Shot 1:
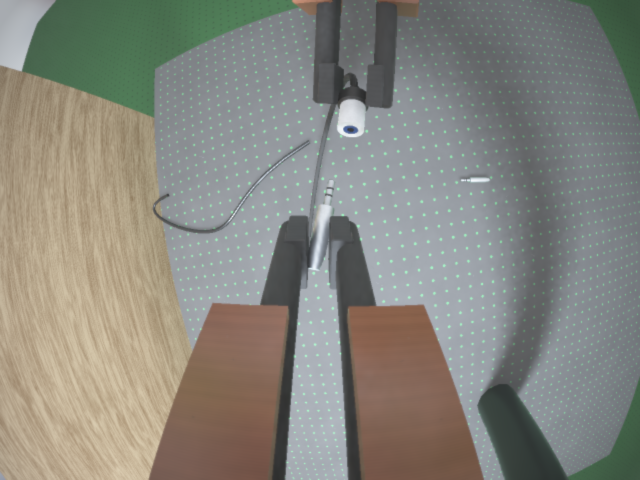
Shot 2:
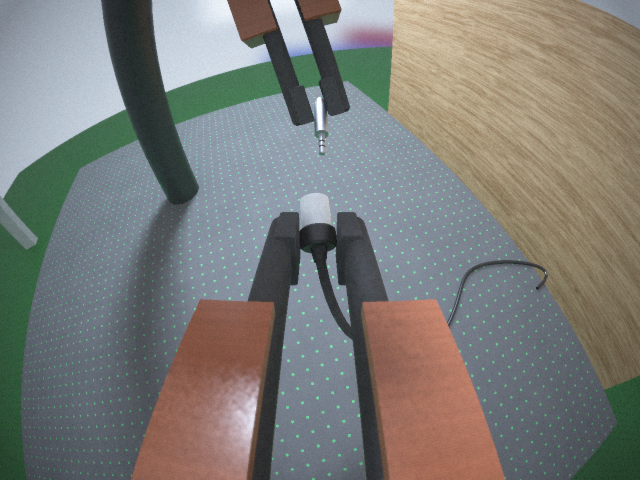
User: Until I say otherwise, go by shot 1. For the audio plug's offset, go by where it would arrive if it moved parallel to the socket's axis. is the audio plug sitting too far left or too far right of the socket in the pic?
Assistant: too far left
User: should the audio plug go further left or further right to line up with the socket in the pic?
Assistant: further right
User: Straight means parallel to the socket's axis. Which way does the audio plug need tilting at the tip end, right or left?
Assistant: Left
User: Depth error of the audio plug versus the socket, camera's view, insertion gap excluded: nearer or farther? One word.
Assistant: farther
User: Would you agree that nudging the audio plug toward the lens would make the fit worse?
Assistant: No
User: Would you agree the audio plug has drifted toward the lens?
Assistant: No
